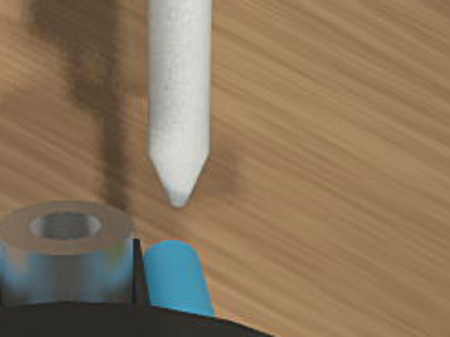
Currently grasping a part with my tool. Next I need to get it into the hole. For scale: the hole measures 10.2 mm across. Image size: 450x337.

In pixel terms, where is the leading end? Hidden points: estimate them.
(177, 204)
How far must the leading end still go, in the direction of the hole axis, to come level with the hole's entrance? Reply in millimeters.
3 mm
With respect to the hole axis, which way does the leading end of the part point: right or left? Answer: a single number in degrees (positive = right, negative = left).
+1
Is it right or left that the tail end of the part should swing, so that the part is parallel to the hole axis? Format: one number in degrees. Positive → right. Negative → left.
+1
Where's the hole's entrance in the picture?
(65, 225)
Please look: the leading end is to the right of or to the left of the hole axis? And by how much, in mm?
16 mm right
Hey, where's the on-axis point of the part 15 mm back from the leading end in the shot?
(178, 101)
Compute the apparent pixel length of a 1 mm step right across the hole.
6.9
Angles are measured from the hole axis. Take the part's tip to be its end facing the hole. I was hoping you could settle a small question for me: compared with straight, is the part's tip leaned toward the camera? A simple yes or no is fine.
Yes
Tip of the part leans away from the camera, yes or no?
No
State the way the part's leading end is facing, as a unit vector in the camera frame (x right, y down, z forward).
[0.03, 0.96, 0.26]
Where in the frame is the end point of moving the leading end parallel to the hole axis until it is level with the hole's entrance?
(177, 221)
